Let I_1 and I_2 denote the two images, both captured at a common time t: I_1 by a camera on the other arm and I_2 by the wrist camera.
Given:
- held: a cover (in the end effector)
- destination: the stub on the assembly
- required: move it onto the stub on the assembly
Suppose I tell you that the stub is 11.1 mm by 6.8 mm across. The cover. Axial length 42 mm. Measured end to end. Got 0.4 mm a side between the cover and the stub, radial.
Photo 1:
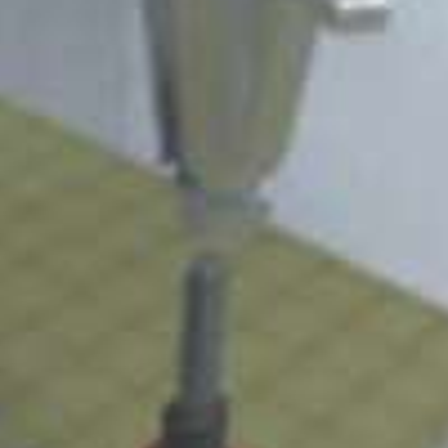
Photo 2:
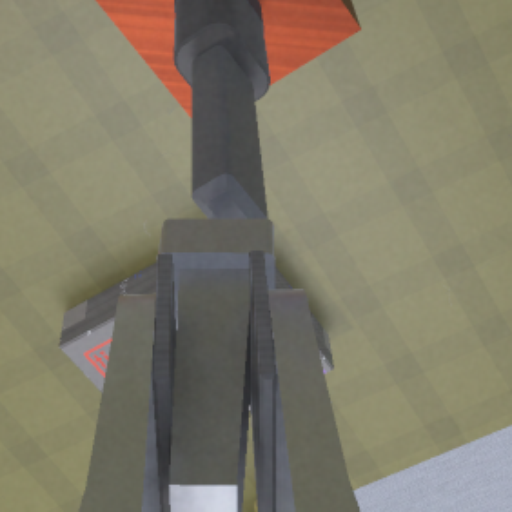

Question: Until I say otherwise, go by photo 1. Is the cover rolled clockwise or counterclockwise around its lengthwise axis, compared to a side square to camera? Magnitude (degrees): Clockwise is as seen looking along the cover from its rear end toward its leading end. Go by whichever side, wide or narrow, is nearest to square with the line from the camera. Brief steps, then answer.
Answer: Across its leading end, its midline runs from x=184, y=225 to x=259, y=208
Square to the camera, that would run from x=181, y=216 to x=262, y=218
So it's rolled about 24° counterclockwise
=> counterclockwise, 24°
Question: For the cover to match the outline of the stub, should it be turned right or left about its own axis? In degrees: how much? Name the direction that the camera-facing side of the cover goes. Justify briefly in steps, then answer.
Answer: Across its leading end, its midline runs from x=184, y=225 to x=259, y=208
Matched to the stub, that would run from x=199, y=237 to x=244, y=198
So it's rolled about 33° left
=> right, 33°
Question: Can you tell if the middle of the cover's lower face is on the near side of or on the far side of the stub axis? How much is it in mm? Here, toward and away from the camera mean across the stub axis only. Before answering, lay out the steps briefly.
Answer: Photo 1: leading end at x=222, y=217, stub at x=209, y=257
Photo 2: leading end at x=219, y=279, stub at x=230, y=216
Let g be the gap along the axis, d the offset away from photo 1's camera, and s the offset to the right in photo 1
s ≈ 2.2 mm
In photo 1 it looks 9.4 mm out along the axis: 0.84 g + 0.54 d = 9.4
In photo 2 it looks -2.0 mm across the axis (right is positive): 0.89 d - 0.46 s = -2.0
Solving: g = 11.9 mm, d = -1.1 mm
=> near side, 1.1 mm
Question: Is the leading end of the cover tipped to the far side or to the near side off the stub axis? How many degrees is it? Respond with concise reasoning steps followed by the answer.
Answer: If it were straight, the cover would be seen about 59° from end-on
It's seen about 54° from end-on
Its rear end leans 59 - 54 = 5° to the near side, so its leading end points to the far side
=> far side, 5°
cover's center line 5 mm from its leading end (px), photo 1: x=222, y=199
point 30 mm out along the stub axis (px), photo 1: x=218, y=144
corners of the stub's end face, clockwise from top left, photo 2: x=202, y=203, x=225, y=189, x=258, y=229, x=235, y=242
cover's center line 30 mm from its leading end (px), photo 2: x=209, y=440
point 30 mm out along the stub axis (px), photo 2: x=239, y=367
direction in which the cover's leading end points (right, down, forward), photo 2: [0.03, -0.37, 0.93]
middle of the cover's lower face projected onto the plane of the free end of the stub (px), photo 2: x=217, y=225
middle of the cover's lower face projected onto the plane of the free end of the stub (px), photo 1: x=218, y=261
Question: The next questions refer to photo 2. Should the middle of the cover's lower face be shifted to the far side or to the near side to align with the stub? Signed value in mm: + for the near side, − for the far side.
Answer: +1.4
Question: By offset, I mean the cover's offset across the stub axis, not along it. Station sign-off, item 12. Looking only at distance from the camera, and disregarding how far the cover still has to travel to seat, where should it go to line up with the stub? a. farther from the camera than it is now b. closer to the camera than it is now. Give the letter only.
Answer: b
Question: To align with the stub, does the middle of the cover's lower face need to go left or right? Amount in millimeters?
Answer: right, 2.0 mm
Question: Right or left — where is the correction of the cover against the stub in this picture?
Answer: Right
